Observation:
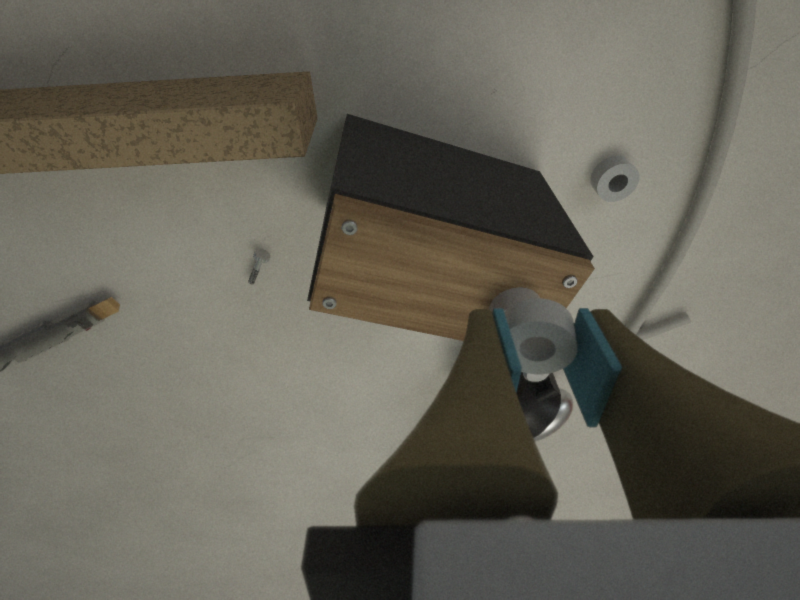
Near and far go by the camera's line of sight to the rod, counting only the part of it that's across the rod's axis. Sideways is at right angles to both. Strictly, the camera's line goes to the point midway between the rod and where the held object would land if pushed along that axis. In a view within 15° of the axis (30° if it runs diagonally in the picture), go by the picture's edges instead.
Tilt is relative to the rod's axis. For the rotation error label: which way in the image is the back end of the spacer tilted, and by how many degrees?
Left, 12°
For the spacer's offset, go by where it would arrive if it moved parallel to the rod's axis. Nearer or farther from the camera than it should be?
nearer
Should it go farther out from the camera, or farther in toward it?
Farther out from the camera, 20.7 mm.
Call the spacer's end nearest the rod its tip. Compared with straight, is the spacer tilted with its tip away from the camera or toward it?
It's tilted with its tip away from the camera.
